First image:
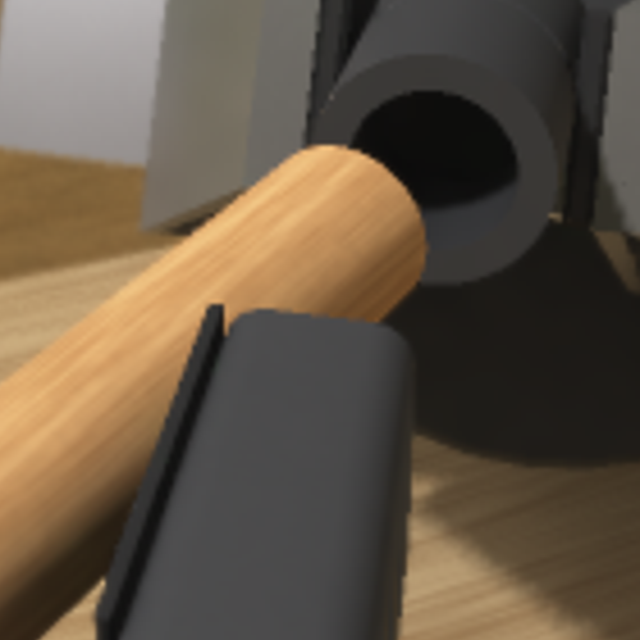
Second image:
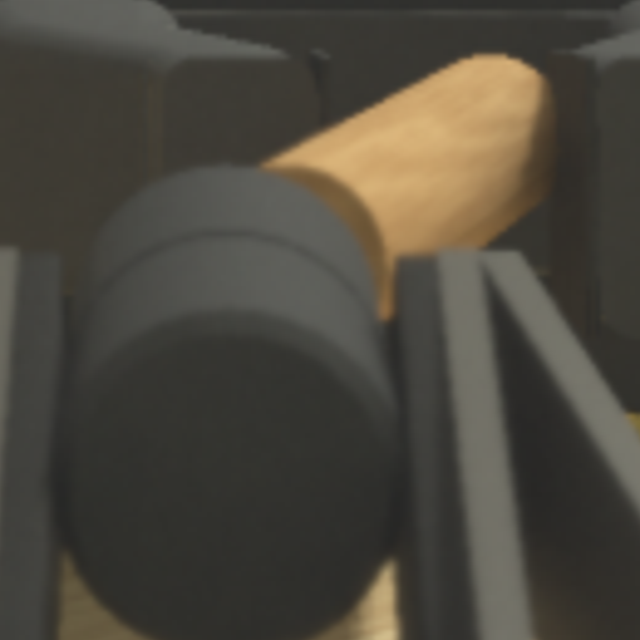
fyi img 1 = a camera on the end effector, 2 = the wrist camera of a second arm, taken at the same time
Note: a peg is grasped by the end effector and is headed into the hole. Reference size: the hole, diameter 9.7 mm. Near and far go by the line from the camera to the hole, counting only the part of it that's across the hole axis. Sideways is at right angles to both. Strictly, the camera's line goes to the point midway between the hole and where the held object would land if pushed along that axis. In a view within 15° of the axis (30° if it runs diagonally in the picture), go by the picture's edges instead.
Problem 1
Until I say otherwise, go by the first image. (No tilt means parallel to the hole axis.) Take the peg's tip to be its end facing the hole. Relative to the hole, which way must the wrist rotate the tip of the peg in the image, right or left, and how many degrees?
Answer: Left, 16 degrees
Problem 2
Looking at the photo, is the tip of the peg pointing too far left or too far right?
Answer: It's pointing too far right.
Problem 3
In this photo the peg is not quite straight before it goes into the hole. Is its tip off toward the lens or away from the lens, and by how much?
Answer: Toward the lens, 10°
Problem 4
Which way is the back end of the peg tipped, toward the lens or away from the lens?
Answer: Away from the lens
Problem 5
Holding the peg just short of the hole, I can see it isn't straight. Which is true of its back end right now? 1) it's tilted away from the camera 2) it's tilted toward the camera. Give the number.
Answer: 1
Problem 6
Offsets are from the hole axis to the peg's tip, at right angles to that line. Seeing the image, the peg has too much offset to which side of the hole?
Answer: The left
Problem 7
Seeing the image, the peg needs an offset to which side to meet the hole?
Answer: The right
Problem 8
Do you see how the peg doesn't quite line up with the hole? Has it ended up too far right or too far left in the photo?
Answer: It's ended up too far left.
